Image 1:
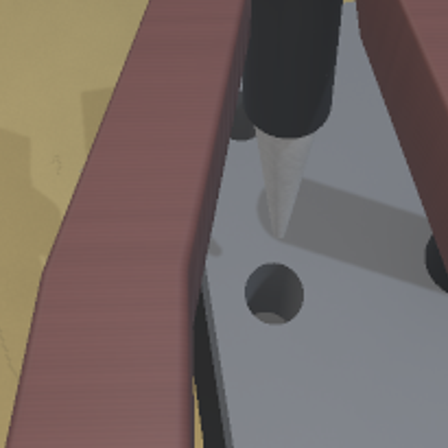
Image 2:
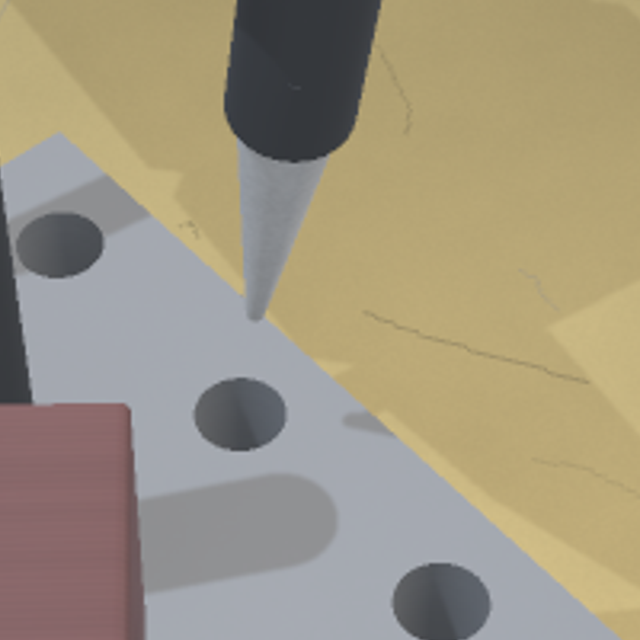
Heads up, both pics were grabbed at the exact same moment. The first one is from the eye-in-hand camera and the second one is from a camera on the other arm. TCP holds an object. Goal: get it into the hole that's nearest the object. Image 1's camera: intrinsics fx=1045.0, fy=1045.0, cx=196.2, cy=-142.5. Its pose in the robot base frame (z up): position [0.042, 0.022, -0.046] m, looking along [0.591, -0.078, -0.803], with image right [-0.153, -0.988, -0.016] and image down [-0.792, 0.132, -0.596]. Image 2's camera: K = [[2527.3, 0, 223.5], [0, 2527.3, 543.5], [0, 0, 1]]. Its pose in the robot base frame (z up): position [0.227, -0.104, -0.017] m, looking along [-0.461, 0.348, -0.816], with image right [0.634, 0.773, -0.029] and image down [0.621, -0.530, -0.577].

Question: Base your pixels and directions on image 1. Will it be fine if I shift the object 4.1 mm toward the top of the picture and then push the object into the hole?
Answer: Not yet. That move goes the wrong way. Tilt the object's top 11° toward the bottom of the picture, pivoting on its bottom. Shift the object 4.1 mm toward the bottom of the picture. Then slide it straight in.

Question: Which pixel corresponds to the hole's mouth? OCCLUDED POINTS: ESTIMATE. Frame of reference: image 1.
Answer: [274, 293]

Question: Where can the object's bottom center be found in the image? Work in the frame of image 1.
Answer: [279, 232]

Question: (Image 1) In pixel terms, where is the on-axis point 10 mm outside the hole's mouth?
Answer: [276, 277]

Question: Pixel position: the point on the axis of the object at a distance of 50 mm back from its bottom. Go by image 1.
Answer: [290, 41]

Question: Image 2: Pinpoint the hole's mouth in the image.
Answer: [240, 414]

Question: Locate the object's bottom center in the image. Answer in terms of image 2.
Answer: [255, 313]

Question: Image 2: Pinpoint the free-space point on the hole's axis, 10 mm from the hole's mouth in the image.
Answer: [238, 357]

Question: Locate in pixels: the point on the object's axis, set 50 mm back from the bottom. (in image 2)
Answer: [305, 17]

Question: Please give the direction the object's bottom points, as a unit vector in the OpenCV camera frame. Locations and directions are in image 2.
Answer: [-0.08, 0.43, 0.90]

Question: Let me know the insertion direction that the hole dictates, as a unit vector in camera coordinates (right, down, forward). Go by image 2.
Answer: [0.03, 0.58, 0.82]

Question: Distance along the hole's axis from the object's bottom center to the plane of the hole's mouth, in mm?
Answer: 21.5 mm

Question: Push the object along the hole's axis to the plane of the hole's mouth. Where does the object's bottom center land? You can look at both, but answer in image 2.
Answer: [258, 438]

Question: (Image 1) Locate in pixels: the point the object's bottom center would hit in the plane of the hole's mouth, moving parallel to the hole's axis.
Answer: [273, 269]

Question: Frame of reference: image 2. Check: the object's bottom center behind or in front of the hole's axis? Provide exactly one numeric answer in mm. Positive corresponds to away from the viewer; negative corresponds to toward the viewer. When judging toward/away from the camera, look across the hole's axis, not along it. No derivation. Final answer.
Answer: -3.5
